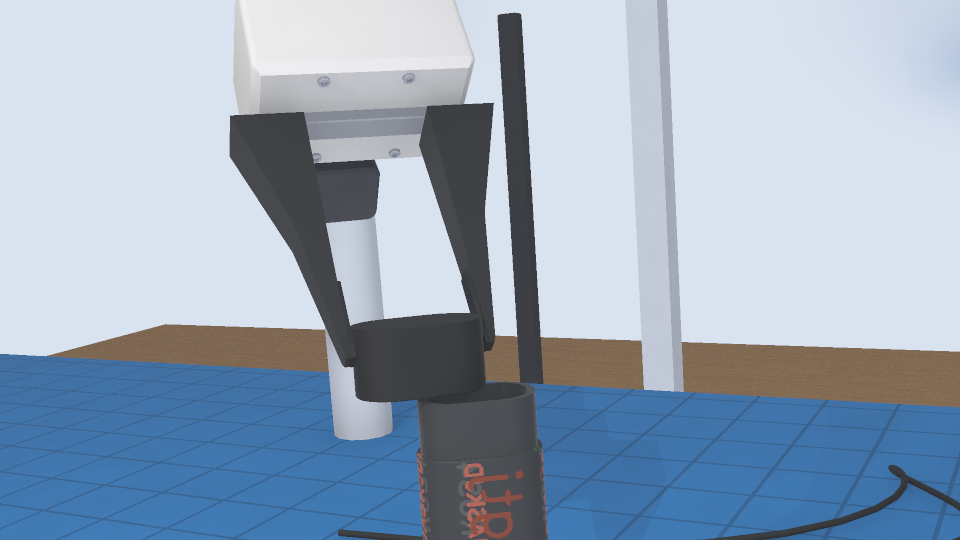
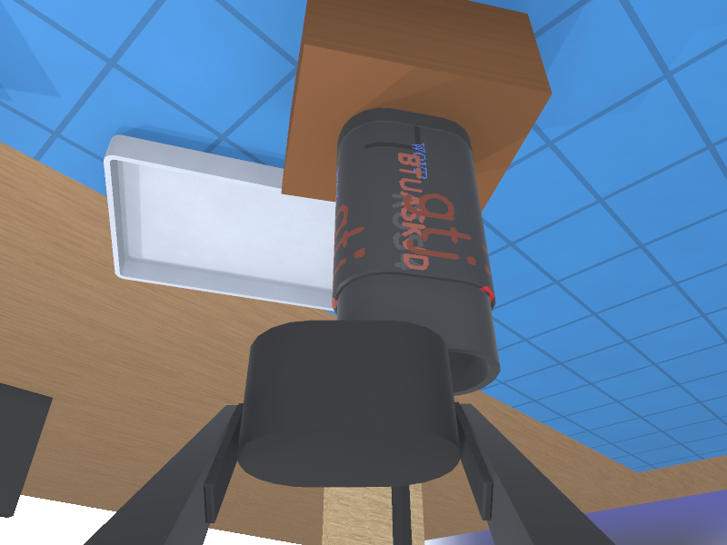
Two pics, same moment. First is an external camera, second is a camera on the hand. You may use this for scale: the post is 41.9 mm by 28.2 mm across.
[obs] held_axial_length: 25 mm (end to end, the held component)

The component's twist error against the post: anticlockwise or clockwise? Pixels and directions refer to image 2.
The twist error is anticlockwise.
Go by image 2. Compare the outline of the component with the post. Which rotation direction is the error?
Counterclockwise
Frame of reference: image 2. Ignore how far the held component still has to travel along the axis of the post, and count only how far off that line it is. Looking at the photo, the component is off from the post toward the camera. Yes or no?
Yes
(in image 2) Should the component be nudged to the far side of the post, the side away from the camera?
Yes
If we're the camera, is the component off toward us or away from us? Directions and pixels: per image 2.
toward us
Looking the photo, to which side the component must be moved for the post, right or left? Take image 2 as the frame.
Right
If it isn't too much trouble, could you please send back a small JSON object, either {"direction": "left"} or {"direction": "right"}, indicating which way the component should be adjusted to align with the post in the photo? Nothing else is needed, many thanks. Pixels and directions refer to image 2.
{"direction": "right"}
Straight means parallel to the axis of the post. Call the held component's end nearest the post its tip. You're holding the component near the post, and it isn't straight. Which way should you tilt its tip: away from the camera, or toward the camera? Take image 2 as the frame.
toward
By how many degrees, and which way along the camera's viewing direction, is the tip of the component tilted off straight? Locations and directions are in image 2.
3.2° away from the camera
